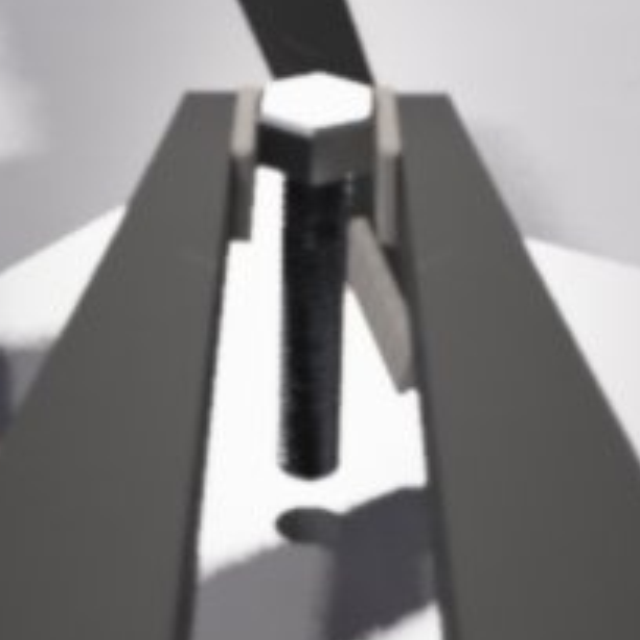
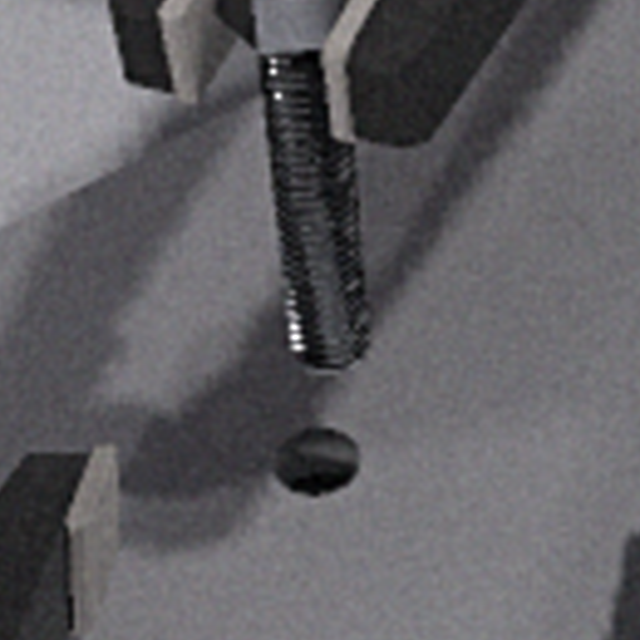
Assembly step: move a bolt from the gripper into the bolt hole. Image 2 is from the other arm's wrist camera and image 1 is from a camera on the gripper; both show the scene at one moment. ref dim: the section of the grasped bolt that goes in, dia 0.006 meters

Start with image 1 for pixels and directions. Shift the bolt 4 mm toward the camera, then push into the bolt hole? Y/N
No. That move goes the wrong way. Tilt the bolt's upper end 4° away from the camera, pivoting on its lower end. Move the bolt 4 mm away from the camera. Then guide it straight in.
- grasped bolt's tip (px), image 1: (308, 464)
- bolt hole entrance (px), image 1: (309, 523)
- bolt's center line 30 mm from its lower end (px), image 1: (315, 156)
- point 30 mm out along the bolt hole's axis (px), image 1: (311, 219)
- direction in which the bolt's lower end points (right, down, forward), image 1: [-0.01, 0.91, 0.42]
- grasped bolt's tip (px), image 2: (329, 348)
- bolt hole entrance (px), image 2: (317, 461)
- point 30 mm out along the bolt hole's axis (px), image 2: (276, 168)
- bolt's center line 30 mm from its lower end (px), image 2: (298, 9)
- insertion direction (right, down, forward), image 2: [0.09, 0.65, 0.76]
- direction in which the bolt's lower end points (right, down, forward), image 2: [0.07, 0.70, 0.71]
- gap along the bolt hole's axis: 8 mm
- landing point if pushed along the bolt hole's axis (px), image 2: (339, 424)
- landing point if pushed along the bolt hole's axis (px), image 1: (307, 548)
